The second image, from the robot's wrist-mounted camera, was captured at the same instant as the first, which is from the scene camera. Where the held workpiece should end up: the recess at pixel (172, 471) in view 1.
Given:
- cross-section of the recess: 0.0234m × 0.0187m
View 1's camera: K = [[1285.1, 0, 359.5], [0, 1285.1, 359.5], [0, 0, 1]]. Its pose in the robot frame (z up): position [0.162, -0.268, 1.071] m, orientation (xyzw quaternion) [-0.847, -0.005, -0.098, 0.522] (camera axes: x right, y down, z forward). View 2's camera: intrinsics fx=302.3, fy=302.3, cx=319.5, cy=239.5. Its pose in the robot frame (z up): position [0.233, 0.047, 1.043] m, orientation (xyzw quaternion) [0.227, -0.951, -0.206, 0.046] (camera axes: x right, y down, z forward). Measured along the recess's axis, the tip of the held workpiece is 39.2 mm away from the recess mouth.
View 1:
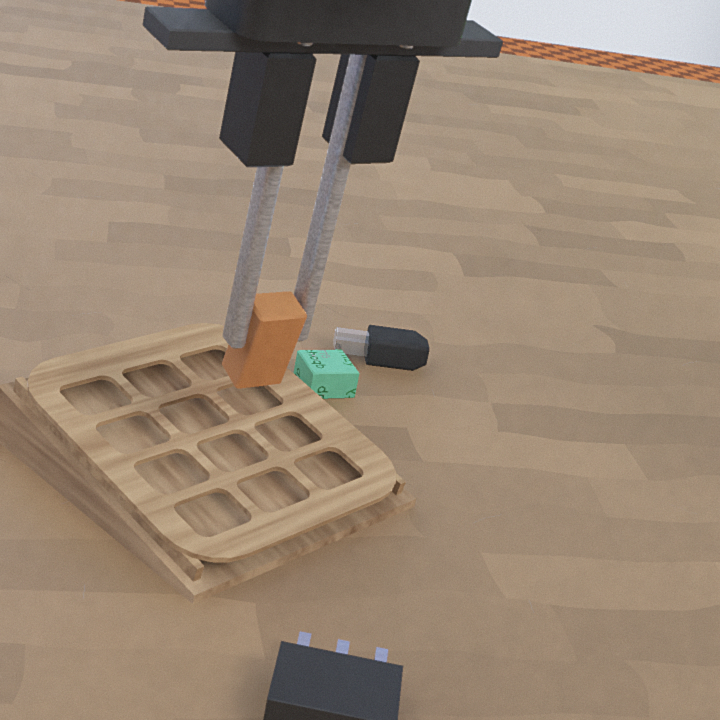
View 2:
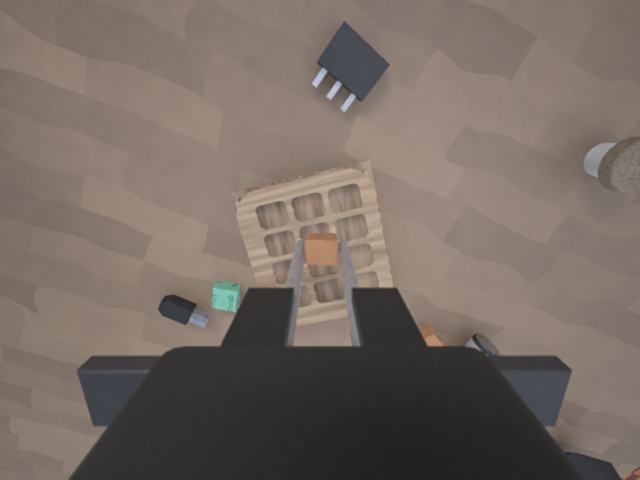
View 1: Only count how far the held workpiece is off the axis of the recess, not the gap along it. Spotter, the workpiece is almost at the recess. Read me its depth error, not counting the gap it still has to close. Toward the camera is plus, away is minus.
-12 mm

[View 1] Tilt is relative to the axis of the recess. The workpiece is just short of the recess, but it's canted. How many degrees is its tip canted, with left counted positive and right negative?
+3°

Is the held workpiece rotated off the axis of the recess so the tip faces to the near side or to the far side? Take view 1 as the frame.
far side

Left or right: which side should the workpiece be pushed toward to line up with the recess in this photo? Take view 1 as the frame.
left

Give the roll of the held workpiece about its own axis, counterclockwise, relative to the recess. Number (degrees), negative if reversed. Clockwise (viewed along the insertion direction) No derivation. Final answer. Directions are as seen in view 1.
-14
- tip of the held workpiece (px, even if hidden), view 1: (250, 374)
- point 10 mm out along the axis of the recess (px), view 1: (178, 448)
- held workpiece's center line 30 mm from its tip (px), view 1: (275, 307)
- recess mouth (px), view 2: (351, 228)
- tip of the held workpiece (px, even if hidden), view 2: (322, 243)
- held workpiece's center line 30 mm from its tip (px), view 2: (321, 252)
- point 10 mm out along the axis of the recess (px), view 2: (352, 231)
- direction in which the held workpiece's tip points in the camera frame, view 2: [0.02, -0.15, 0.99]
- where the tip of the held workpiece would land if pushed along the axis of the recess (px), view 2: (324, 229)
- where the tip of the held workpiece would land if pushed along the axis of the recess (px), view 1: (224, 462)

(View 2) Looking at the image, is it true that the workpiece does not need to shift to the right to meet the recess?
No

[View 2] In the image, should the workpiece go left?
No
